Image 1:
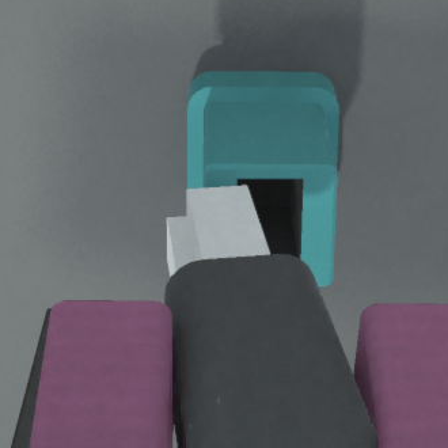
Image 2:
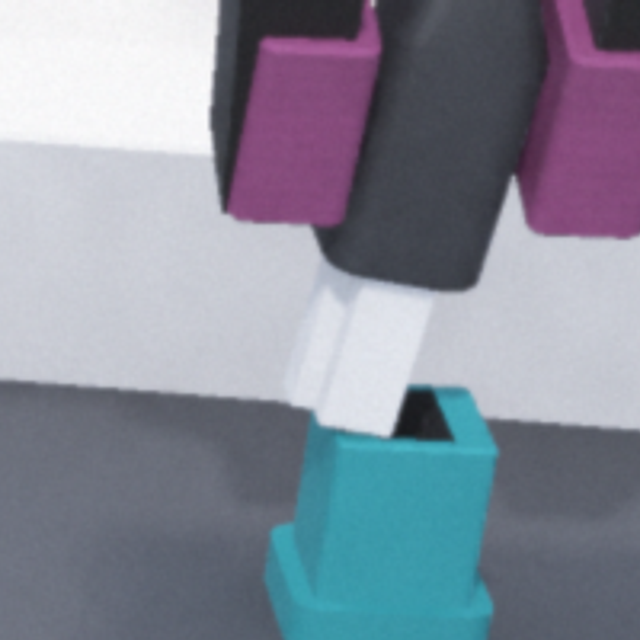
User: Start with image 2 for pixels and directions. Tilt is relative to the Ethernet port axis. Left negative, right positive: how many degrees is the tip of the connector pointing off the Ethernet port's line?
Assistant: -7.9°

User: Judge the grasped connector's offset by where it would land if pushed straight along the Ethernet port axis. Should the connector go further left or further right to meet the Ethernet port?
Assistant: right

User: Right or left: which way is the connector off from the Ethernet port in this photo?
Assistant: It's off to the left.

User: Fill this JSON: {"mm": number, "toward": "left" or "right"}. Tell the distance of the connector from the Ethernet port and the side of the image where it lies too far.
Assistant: {"mm": 5.6, "toward": "left"}

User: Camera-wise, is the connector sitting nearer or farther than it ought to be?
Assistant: nearer
